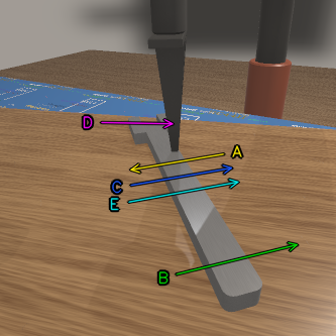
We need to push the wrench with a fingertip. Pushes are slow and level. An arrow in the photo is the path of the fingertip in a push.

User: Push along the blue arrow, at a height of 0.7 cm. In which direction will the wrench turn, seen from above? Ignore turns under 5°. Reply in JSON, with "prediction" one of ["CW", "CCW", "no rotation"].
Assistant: {"prediction": "CCW"}
